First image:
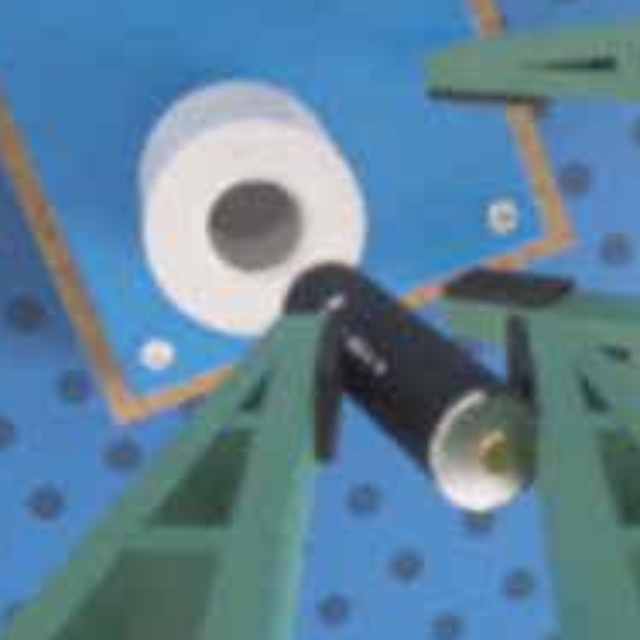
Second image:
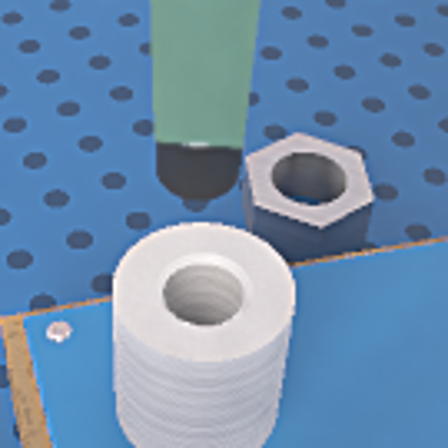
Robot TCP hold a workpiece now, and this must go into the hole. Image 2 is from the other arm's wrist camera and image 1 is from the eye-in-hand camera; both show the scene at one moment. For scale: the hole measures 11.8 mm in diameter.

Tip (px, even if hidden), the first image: (327,307)
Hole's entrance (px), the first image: (255,228)
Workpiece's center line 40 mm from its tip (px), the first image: (474,434)
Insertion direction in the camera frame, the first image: [-0.17, -0.22, 0.96]
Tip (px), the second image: (198,168)
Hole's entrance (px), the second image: (204,288)
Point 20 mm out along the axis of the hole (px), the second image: (210,189)
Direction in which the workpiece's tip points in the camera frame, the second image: [-0.02, 0.42, 0.91]
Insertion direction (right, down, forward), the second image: [-0.03, 0.59, 0.81]
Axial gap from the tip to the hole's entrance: 2.85 cm
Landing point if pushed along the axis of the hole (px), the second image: (190,315)
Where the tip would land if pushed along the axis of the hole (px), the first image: (298,239)

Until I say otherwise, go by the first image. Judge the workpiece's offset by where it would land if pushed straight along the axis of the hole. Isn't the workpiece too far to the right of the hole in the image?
Yes

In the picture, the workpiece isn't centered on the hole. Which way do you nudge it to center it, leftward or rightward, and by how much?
Leftward, 4.4 mm

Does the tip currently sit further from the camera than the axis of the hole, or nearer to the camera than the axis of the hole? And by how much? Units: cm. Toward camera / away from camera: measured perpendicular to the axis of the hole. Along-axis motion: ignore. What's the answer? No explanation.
Further, 0.31 cm

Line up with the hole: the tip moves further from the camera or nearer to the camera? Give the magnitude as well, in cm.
Nearer, 0.31 cm

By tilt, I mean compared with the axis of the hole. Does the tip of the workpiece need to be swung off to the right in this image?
Yes.

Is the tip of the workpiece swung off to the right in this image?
No.

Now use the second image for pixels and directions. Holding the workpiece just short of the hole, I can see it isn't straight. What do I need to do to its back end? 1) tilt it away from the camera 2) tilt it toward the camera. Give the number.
1

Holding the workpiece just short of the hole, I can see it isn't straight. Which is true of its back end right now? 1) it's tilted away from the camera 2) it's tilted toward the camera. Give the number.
2

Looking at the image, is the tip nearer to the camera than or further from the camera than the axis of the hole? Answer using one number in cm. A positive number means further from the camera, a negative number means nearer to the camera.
-0.52
